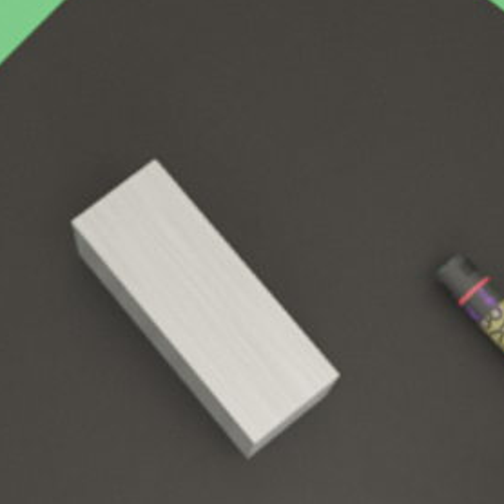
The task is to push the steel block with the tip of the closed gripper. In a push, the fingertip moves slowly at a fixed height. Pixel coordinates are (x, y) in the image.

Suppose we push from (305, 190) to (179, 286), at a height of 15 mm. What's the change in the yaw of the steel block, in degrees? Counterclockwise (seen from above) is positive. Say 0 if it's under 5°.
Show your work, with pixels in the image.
In the image, it goes mostly left.
The center of mass is at (201, 311).
The push's line passes above the center of mass.
Pushing left, above the center of mass, turns it counterclockwise.
Answer: 21
